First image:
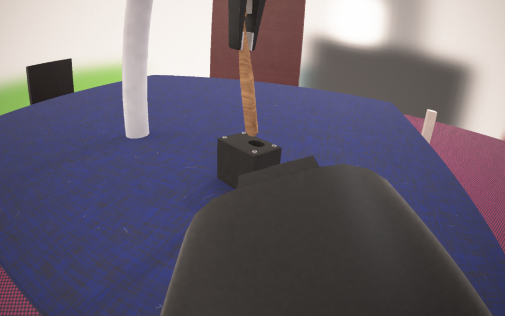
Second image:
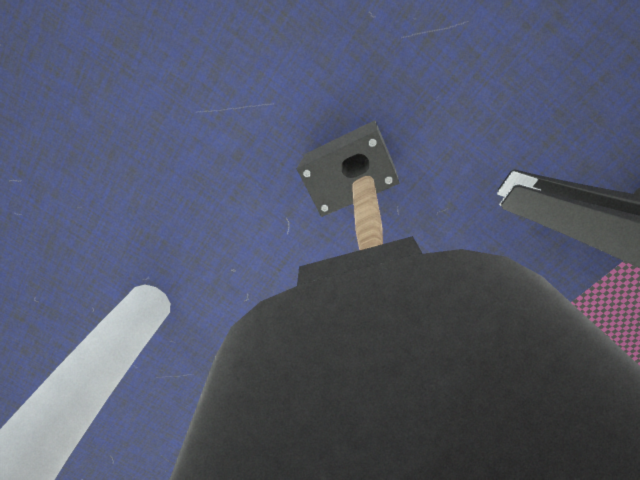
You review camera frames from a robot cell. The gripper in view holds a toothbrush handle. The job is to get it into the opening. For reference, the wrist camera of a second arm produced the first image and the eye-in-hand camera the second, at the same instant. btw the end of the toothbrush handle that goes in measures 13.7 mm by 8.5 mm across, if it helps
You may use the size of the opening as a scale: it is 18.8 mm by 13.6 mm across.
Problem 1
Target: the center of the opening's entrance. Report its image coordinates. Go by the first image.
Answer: (256, 143)
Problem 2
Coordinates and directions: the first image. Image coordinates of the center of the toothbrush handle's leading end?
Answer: (252, 135)
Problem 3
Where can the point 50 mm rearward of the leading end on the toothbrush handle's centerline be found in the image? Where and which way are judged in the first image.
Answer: (247, 84)
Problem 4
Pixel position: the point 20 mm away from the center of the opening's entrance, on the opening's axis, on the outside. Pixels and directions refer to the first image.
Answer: (257, 124)
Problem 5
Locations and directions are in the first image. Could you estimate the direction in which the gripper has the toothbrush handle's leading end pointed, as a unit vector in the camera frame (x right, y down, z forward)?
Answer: [0.09, 0.86, 0.50]
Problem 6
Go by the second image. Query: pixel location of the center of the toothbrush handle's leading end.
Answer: (362, 181)
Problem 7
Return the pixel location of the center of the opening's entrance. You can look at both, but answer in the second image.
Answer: (355, 166)
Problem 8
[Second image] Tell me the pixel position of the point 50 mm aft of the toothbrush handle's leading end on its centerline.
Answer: (368, 224)
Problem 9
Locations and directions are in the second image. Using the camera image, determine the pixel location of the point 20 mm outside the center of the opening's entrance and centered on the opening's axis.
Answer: (354, 174)
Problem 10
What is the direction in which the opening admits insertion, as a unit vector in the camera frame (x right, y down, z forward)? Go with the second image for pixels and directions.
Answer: [0.10, -0.41, 0.91]
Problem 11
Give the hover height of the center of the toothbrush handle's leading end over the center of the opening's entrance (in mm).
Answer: 11.0 mm
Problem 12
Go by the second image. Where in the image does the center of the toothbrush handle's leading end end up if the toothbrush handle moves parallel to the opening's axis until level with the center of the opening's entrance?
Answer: (362, 176)
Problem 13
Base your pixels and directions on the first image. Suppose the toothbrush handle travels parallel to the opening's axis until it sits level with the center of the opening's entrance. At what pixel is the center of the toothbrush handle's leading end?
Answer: (251, 145)
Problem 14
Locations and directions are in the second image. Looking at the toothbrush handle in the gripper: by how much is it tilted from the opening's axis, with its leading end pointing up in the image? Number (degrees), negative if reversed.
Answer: 10
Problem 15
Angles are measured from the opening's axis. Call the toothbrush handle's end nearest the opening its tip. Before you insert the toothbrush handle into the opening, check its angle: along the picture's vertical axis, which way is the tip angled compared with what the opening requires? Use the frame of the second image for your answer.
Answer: Up
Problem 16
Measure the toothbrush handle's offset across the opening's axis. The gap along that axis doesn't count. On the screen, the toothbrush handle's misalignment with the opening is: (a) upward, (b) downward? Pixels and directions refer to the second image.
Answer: (b) downward
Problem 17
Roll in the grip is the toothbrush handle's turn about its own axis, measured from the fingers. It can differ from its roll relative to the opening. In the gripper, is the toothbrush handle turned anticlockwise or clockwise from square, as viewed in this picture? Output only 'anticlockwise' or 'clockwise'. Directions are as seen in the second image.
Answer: anticlockwise
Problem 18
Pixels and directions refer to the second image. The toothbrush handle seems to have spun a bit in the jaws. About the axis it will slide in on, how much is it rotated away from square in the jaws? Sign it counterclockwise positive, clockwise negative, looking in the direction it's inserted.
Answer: 13°
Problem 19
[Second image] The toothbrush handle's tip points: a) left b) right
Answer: a
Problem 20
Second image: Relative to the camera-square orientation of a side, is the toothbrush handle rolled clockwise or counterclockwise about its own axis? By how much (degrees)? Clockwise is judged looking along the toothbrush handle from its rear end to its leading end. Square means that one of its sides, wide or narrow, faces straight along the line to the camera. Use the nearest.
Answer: Counterclockwise, 20°
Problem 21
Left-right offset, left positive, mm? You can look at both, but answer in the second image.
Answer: -5.1 mm
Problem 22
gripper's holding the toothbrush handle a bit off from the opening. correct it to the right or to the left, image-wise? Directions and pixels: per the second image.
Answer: to the left
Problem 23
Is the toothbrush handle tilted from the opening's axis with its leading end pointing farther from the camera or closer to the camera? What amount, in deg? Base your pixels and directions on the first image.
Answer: Farther, 6°
